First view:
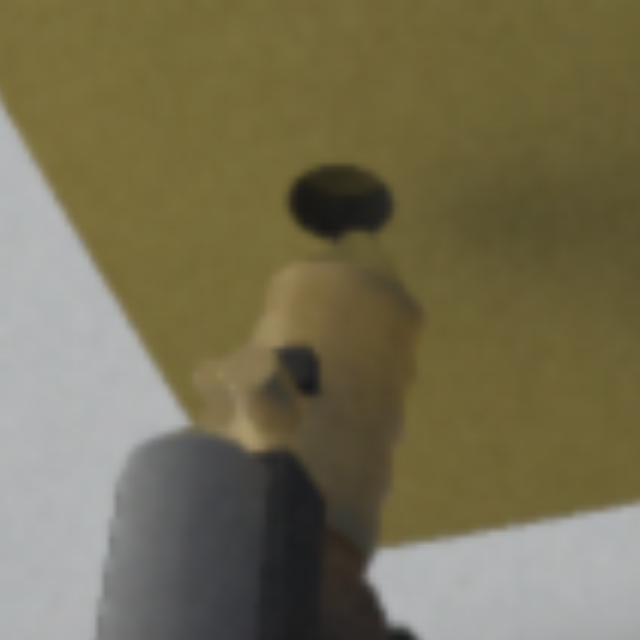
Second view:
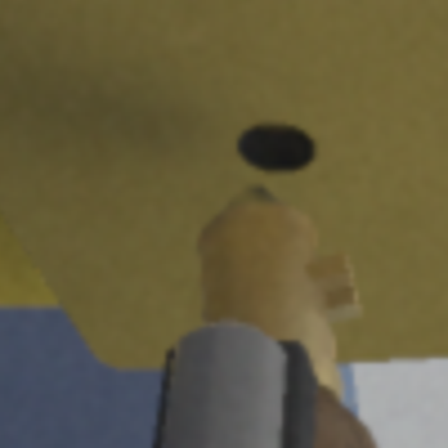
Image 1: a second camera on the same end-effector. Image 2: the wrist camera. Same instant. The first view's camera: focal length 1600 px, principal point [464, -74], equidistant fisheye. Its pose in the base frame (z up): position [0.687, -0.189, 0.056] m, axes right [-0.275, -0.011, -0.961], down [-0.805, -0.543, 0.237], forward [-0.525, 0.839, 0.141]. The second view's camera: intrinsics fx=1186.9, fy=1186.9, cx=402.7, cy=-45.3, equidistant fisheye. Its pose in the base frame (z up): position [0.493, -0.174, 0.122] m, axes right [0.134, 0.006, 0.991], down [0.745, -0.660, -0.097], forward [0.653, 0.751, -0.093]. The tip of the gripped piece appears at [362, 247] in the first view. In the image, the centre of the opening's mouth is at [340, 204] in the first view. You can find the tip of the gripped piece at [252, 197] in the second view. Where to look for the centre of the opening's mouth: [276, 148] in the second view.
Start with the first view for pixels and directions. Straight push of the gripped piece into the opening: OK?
Not yet. Tilt the gripped piece's back end 9° right and 7° closer to the camera, pivoting on its tip. Move the gripped piece 2.1 mm left and 1.4 mm farther from the camera. Then guide it straight in.
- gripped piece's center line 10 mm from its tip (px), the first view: [338, 342]
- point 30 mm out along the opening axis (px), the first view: [321, 477]
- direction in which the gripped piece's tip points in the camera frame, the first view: [0.15, -0.63, 0.76]
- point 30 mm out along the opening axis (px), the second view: [255, 373]
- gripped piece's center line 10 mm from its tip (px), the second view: [260, 263]
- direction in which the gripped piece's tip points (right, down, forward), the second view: [-0.17, -0.58, 0.79]
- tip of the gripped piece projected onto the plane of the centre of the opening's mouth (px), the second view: [257, 152]
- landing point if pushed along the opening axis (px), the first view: [365, 194]
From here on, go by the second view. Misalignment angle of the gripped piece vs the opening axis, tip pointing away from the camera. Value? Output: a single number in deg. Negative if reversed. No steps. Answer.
7
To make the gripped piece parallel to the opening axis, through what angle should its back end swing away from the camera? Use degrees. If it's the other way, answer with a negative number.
7
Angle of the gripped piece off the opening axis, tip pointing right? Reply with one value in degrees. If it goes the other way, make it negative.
-9
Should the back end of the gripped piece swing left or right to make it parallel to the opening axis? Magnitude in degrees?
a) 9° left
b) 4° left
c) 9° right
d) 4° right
a
